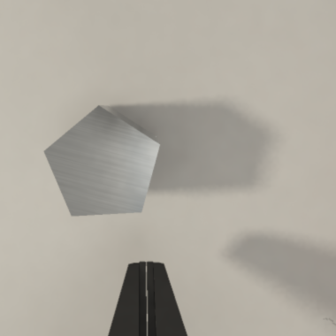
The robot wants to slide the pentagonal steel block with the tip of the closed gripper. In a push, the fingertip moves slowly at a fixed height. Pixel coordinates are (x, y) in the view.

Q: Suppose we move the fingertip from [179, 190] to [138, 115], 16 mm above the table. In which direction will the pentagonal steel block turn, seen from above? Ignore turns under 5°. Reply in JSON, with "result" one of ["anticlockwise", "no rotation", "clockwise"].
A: {"result": "anticlockwise"}
